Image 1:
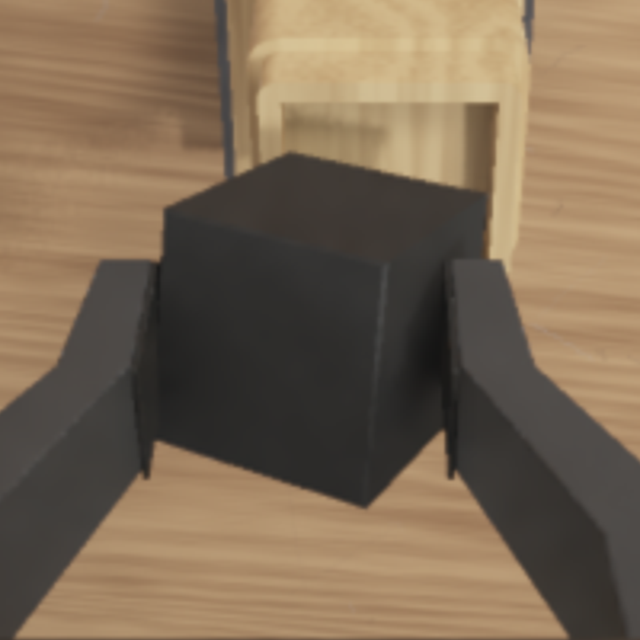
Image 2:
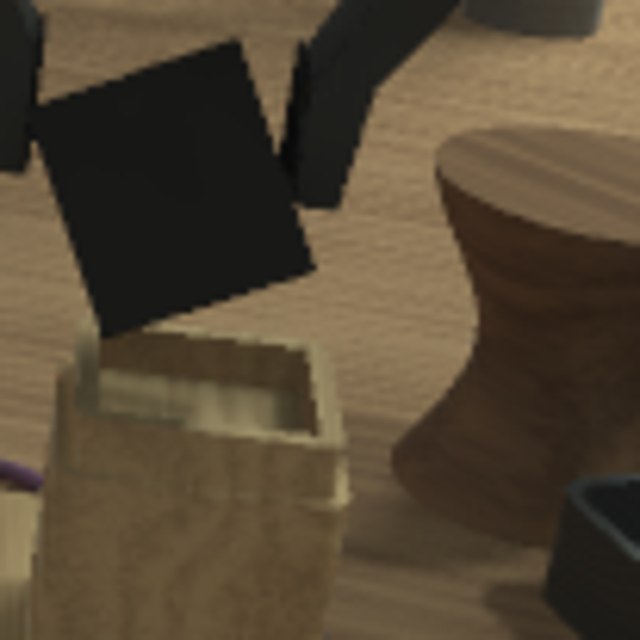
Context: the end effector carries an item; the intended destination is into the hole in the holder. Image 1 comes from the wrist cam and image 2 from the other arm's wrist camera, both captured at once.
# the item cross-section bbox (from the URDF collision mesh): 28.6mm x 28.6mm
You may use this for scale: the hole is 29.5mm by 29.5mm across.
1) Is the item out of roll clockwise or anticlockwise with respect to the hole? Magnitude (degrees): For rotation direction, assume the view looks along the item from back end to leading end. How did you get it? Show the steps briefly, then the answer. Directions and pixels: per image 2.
Across its leading end, its midline runs from (110, 336) to (309, 272)
Matched to the hole, that would run from (110, 336) to (309, 272)
So it's rolled about 0°
Answer: 0°
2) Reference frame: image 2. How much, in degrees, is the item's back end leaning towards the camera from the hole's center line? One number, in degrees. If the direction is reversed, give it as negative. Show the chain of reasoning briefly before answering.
If it were straight, the item would be seen about 68° from end-on
It's seen about 89° from end-on
Its back end leans 89 - 68 = 21° further from the camera, so its leading end points nearer to the camera
Answer: -21
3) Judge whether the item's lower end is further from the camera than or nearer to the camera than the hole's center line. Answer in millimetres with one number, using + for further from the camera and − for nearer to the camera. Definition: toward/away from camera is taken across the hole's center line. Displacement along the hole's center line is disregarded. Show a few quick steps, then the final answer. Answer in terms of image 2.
Image 2: leading end at (209, 304), hole at (206, 377)
Image 1: leading end at (378, 274), hole at (388, 189)
Let g be the gap along the axis, d the offset away from image 2's camera, and s the offset to the right in image 2
s ≈ -1.2 mm
In image 2 it looks 9.8 mm out along the axis: 0.92 g + 0.4 d = 9.8
In image 1 it looks 11.2 mm out along the axis: 0.62 g - 0.78 d + 0.1 s = 11.2
Solving: g = 12.6 mm, d = -4.5 mm
Answer: -4.5
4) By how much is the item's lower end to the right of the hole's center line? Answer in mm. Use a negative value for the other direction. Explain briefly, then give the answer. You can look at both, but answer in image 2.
Leading end at (209, 304), hole at (206, 377)
Gap along the axis ≈ 12.7 mm
Pushed straight in, it lands at (195, 389)
Its miss has a component of 9.0 px to the left
Scale that way ≈ 7.4 px/mm
Offset = 9.0 / 7.4 = 1.2 mm
Answer: -1.2
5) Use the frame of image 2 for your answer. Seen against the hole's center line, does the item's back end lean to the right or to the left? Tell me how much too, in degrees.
left, 27°
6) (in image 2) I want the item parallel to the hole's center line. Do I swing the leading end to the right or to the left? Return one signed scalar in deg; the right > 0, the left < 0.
-27
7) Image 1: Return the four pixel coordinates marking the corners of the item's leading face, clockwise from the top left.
(294, 154), (485, 195), (465, 398), (279, 346)
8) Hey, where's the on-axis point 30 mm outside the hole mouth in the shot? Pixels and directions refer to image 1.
(393, 343)
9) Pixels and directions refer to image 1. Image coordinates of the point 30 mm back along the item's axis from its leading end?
(269, 350)
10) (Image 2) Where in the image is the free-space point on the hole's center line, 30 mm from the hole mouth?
(239, 175)
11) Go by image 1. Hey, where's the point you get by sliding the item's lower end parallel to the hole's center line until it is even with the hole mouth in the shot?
(376, 213)
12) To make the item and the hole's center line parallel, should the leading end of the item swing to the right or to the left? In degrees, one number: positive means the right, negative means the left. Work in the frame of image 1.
-25
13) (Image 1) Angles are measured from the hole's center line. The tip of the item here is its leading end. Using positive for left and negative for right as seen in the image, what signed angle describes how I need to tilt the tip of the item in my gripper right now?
25°
